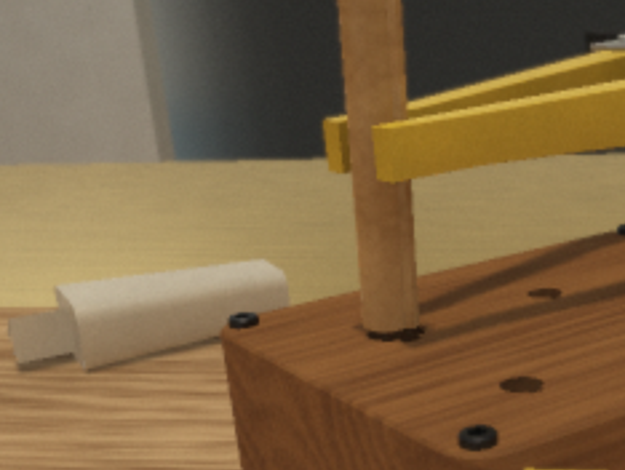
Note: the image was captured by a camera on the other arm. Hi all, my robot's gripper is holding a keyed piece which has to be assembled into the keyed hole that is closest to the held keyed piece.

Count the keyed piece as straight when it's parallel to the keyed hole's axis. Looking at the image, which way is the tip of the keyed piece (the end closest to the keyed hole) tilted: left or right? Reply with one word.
left
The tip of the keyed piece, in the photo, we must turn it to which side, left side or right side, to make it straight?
right
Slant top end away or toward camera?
away
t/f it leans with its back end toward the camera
true
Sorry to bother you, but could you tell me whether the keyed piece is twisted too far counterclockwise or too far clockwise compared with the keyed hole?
Counterclockwise
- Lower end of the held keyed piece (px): (387, 324)
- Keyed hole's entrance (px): (396, 331)
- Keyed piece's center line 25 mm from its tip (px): (378, 193)
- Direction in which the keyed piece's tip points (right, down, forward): [0.01, 0.91, 0.42]
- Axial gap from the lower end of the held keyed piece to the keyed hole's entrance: 1.8 mm
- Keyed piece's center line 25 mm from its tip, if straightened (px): (373, 191)
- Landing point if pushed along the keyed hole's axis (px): (388, 333)
